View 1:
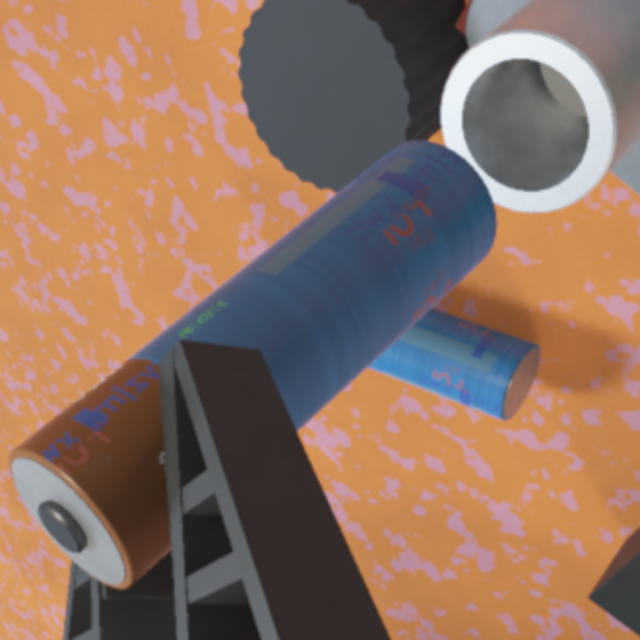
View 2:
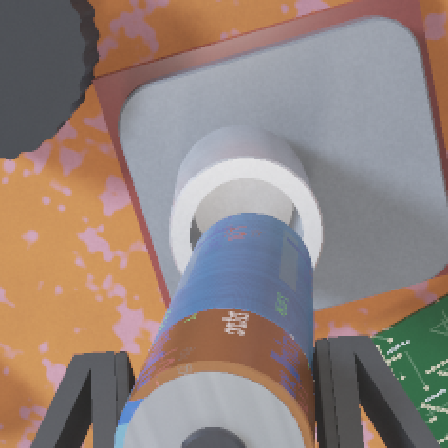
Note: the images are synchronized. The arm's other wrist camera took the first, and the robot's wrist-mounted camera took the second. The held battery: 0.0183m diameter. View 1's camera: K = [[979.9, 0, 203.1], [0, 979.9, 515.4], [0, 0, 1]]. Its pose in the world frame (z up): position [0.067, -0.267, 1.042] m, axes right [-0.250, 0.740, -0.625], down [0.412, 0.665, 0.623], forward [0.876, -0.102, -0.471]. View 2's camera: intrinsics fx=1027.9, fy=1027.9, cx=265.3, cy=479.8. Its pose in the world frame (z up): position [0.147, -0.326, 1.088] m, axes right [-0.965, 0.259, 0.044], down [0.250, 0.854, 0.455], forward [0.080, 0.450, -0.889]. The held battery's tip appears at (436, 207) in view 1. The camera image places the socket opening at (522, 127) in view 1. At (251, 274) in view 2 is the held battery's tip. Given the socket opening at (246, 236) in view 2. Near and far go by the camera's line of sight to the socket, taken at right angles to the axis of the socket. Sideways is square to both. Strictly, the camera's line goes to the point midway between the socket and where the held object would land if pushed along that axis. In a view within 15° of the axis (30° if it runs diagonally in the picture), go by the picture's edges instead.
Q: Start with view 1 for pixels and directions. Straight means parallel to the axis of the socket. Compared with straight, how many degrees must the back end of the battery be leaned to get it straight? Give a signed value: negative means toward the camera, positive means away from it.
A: -5°
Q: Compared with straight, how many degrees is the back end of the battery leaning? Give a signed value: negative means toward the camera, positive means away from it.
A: +5°
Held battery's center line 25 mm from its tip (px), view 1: (313, 311)
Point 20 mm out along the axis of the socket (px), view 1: (450, 194)
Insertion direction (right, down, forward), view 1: [0.62, -0.62, 0.47]
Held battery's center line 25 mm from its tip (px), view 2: (240, 325)
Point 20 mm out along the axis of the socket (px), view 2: (250, 268)
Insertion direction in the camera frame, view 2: [-0.04, -0.46, 0.89]
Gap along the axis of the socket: 23.6 mm
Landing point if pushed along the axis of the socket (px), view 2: (246, 235)
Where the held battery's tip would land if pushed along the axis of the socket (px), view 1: (522, 127)
